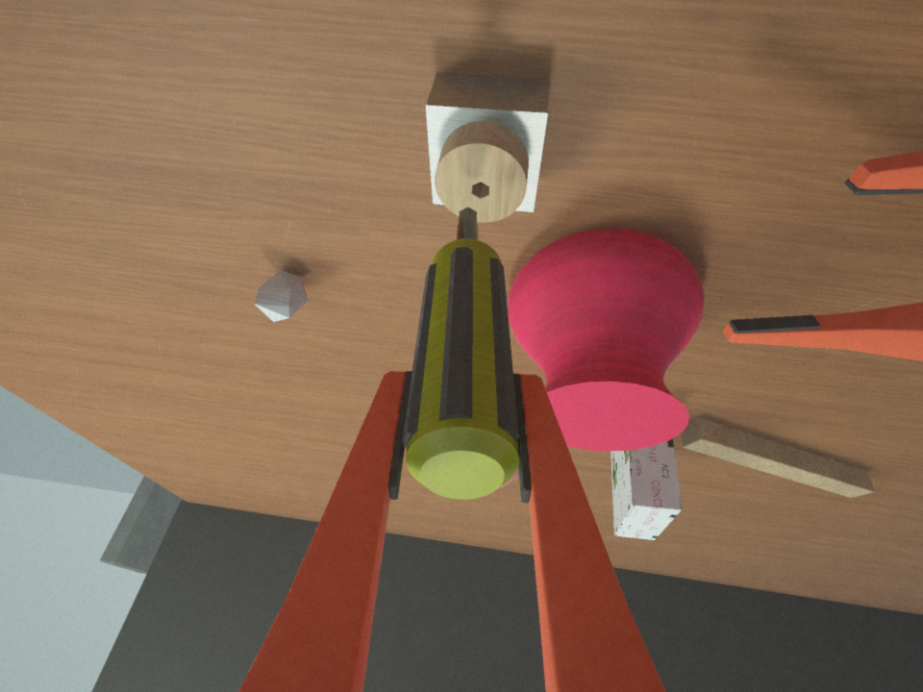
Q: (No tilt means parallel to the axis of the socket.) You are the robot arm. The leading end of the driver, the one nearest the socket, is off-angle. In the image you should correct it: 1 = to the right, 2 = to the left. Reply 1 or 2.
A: 1

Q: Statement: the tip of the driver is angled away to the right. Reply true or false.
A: false

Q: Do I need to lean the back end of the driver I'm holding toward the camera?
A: No.

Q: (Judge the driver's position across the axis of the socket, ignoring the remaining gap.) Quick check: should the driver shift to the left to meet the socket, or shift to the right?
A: It should shift to the right.
